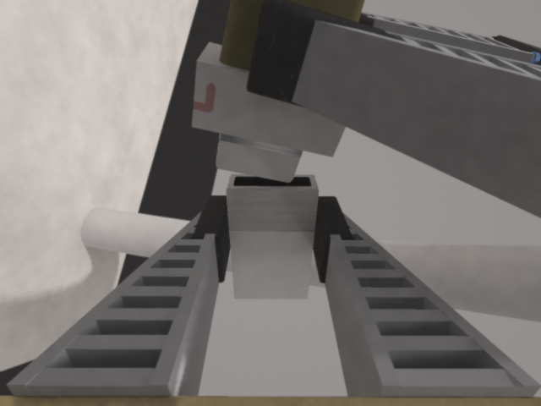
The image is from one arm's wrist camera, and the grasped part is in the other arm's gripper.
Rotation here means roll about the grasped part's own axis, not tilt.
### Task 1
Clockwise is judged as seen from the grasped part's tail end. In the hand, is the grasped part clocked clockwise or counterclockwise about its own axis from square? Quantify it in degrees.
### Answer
5.8 degrees counterclockwise
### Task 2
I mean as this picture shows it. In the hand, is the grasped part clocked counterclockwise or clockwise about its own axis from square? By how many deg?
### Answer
5.8 degrees counterclockwise
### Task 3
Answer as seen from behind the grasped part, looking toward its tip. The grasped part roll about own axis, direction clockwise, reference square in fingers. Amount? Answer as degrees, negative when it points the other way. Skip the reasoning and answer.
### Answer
-5.8
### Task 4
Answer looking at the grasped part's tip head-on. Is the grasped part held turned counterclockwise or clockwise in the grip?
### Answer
clockwise
